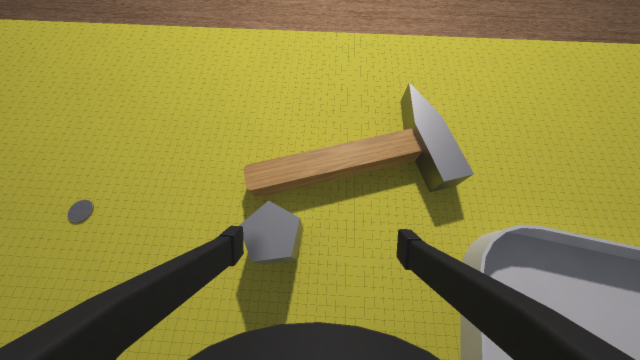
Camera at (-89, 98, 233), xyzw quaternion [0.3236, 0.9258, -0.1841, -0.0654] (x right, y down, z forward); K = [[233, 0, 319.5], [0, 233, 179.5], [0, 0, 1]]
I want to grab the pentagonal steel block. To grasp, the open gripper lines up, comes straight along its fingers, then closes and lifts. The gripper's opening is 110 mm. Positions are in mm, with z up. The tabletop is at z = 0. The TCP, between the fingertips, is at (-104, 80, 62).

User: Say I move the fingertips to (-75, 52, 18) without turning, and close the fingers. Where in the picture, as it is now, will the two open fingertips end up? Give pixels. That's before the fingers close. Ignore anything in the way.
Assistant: (214, 242) and (336, 245)

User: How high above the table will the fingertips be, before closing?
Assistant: 18 mm

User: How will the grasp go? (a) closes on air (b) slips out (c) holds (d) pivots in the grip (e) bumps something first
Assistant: c

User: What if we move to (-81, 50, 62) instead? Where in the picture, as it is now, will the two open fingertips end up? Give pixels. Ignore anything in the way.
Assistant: (195, 228) and (345, 231)

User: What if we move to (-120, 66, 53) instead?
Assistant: (255, 214) and (394, 217)

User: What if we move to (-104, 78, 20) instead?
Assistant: (256, 245) and (381, 248)

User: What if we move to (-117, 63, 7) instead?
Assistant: (263, 225) and (376, 228)

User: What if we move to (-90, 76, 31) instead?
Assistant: (237, 252) and (369, 255)

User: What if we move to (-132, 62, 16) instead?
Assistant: (274, 213) and (389, 216)

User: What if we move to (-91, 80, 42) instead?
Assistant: (237, 254) and (377, 257)
